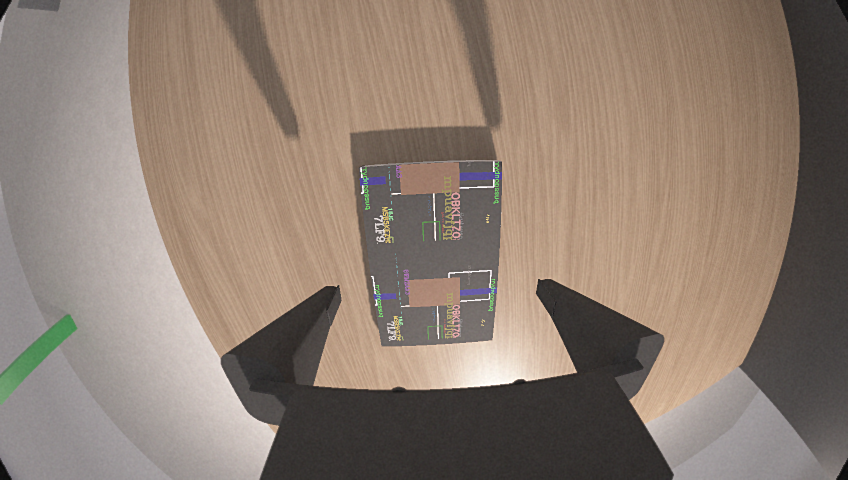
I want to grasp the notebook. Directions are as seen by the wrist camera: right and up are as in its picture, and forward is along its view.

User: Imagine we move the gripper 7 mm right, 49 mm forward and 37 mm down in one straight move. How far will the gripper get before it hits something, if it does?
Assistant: All the way

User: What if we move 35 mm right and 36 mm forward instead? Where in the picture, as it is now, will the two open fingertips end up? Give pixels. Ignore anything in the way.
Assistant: (409, 284) and (564, 276)

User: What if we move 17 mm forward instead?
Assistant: (348, 287) and (526, 282)

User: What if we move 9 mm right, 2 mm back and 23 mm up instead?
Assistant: (355, 250) and (554, 245)

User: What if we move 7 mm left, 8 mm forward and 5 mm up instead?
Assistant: (332, 281) and (520, 276)

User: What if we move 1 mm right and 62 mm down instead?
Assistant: (348, 395) and (529, 387)

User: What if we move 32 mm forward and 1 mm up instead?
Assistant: (354, 282) and (519, 277)
